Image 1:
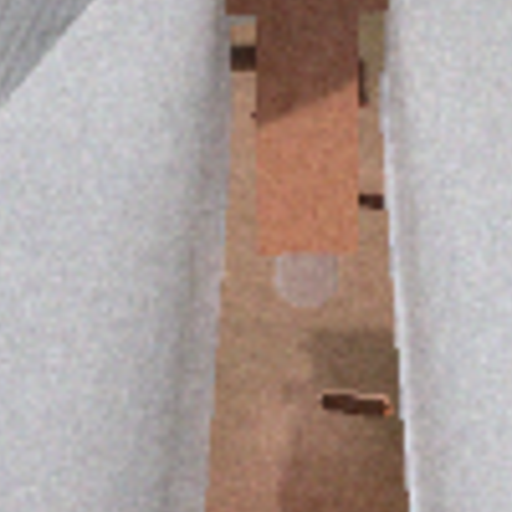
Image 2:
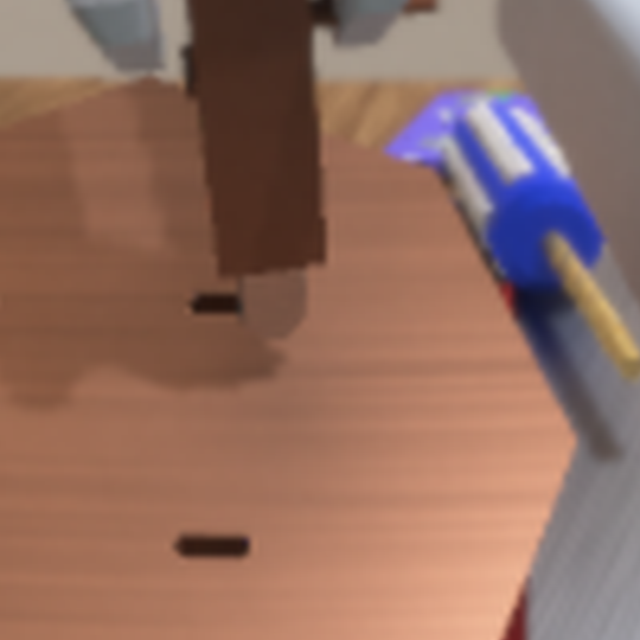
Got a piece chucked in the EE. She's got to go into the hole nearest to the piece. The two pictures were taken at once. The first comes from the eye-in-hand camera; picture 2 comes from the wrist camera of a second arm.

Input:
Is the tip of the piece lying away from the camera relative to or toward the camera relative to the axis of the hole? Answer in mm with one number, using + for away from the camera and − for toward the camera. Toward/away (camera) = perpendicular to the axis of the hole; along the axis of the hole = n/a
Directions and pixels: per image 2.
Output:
-5.4
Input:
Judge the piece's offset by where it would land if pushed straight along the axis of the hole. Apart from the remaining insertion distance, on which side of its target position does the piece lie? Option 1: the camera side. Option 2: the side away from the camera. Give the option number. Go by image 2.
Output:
1
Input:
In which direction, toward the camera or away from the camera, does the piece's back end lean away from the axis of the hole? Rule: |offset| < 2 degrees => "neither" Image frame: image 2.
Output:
away
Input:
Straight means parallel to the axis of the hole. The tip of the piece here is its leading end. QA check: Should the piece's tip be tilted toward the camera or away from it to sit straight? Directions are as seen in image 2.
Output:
The tip should be tilted 7° away from the camera.
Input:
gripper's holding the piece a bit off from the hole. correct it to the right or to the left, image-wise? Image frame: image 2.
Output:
to the left
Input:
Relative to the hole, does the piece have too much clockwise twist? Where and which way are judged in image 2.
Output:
No.
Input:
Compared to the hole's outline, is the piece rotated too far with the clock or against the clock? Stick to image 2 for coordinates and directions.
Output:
against
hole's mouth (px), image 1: (355, 403)
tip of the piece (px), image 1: (306, 305)
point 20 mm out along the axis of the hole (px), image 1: (365, 234)
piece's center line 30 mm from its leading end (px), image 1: (306, 72)
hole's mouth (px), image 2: (222, 303)
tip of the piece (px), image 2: (276, 336)
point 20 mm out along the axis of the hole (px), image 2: (195, 165)
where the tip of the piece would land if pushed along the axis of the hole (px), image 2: (279, 362)
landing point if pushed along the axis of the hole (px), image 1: (305, 342)
